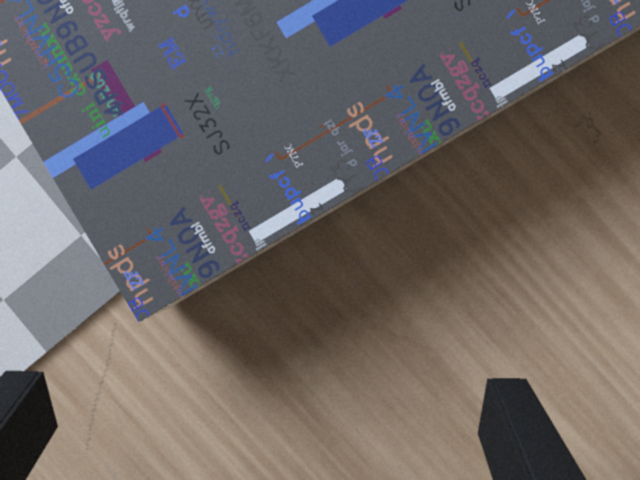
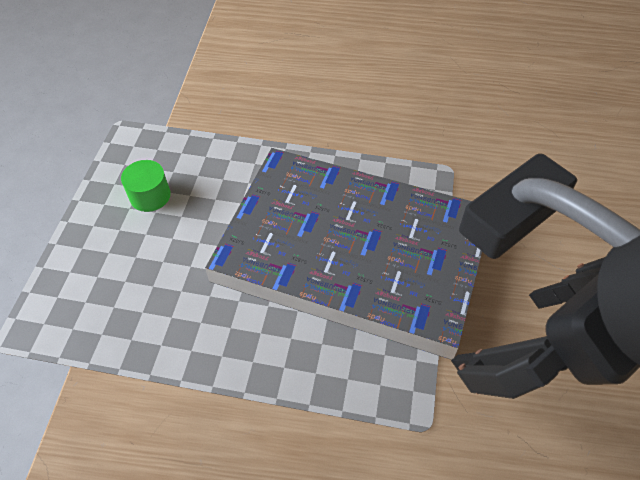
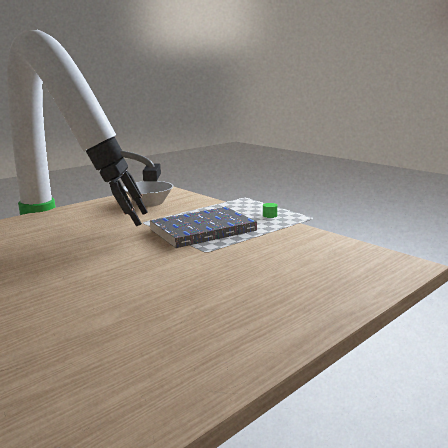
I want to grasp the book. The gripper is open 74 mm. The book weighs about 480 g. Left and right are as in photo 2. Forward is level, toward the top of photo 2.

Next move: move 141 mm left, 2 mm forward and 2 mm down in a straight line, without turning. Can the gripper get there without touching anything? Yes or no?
Yes
